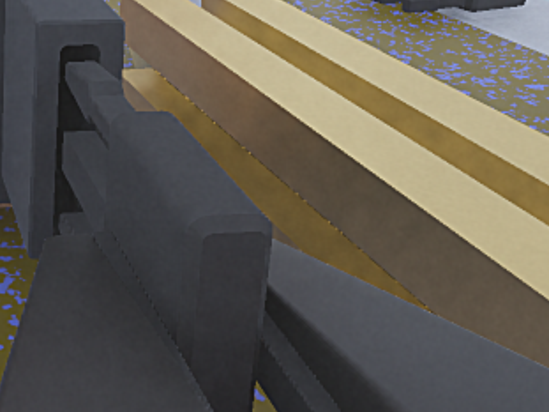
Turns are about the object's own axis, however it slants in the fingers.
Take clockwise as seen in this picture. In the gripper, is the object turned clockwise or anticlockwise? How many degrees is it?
0°
